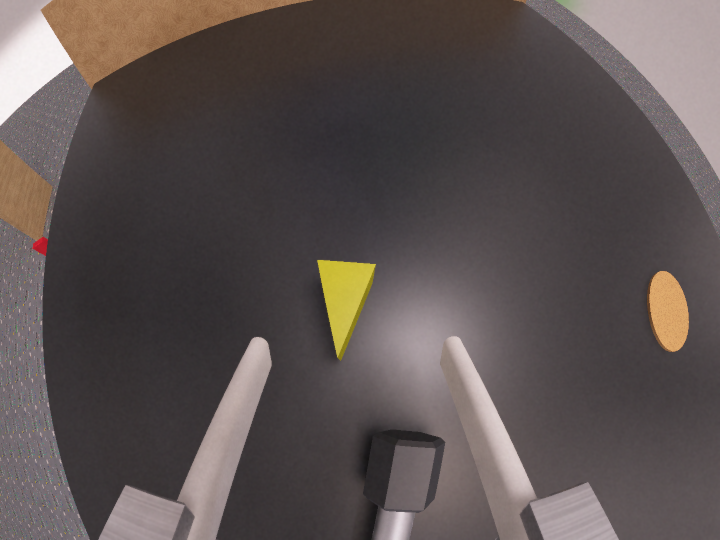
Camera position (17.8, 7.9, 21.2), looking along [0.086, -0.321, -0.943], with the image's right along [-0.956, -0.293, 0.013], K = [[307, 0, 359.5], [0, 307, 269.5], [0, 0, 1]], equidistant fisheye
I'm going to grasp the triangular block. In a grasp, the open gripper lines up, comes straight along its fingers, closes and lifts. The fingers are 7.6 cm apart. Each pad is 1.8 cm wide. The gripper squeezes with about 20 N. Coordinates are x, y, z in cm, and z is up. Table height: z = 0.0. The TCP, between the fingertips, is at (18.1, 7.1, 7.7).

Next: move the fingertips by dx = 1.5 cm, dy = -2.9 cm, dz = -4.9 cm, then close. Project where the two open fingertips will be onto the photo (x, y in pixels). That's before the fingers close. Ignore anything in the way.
(285, 306) and (407, 306)

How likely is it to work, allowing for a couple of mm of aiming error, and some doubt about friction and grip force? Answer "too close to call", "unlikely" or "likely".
likely

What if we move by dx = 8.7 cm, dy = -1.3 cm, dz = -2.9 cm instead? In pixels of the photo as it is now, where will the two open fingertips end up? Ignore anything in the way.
(172, 286) and (284, 287)

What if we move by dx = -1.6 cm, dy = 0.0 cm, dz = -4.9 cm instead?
(317, 367) and (443, 364)

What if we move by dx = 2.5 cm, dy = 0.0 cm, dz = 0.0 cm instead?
(222, 333) and (386, 336)

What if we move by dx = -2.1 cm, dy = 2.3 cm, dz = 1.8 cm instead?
(289, 423) and (486, 415)
